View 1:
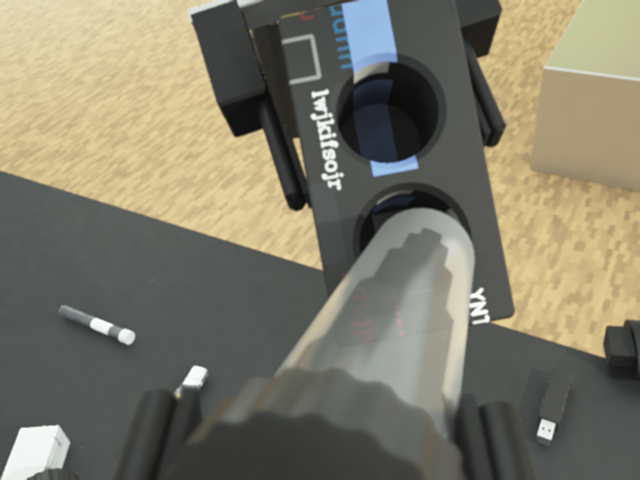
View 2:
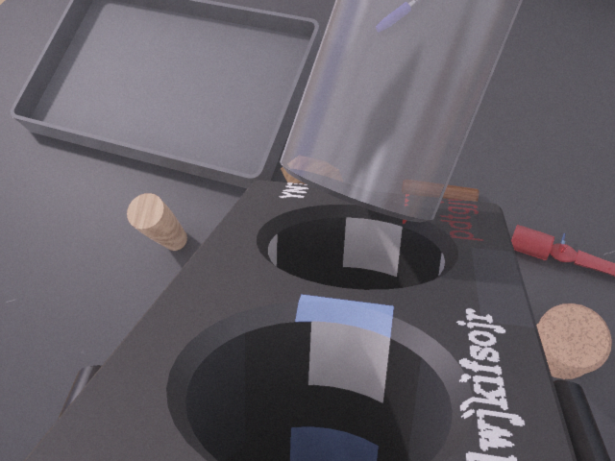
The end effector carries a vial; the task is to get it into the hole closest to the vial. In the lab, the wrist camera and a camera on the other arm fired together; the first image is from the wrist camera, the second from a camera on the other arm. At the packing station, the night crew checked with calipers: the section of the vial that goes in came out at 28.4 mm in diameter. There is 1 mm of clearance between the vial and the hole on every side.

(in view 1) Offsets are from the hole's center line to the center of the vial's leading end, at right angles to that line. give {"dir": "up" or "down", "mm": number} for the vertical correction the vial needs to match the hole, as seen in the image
{"dir": "up", "mm": 4.7}
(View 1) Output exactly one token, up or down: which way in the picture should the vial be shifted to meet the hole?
up
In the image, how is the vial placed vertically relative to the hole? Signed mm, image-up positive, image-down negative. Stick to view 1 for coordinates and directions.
-4.7 mm
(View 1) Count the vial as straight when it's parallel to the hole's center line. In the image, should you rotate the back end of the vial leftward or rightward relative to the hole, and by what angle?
Rightward, 12°
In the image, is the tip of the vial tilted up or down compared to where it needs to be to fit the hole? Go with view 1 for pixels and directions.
up
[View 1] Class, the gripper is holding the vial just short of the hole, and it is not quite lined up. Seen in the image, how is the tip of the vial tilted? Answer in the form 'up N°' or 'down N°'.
up 16°
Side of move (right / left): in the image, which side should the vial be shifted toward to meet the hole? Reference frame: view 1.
Left
